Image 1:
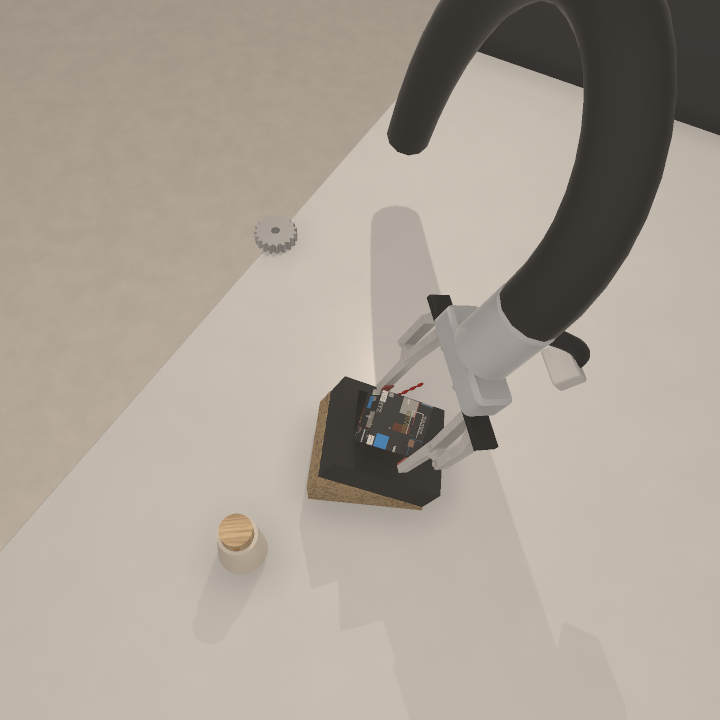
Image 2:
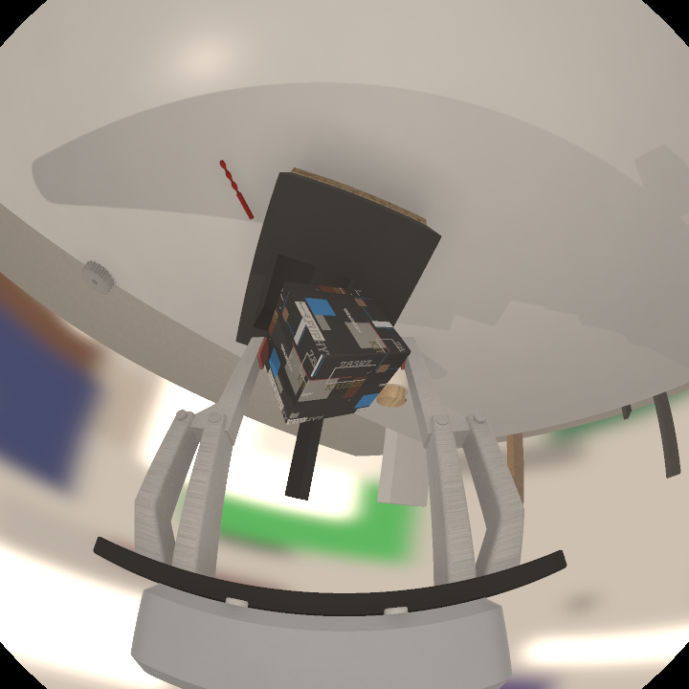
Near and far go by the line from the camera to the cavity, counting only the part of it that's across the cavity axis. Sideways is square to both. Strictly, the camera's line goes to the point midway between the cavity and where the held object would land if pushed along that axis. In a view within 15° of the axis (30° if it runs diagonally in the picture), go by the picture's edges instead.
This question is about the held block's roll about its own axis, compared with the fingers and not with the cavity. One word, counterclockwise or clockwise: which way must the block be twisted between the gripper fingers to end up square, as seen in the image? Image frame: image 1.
counterclockwise
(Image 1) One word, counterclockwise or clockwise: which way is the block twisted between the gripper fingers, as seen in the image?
clockwise
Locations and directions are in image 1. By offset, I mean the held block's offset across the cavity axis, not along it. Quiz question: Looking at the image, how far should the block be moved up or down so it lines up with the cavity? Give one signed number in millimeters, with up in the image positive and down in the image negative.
+3.9 mm
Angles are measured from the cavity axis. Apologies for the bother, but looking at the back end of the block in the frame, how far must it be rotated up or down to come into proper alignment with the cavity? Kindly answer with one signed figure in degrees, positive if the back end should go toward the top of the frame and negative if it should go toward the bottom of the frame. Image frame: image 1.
+12°
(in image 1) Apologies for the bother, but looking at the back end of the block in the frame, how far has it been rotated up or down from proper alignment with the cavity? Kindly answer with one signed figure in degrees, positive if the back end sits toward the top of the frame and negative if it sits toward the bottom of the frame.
-12°
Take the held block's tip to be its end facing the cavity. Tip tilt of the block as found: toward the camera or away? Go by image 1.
As found, the tip is tilted 27° away from the camera.
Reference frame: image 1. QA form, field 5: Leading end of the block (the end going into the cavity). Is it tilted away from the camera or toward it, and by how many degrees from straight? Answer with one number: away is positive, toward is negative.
27°
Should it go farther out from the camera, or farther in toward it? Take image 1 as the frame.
Farther out from the camera, 6.5 mm.
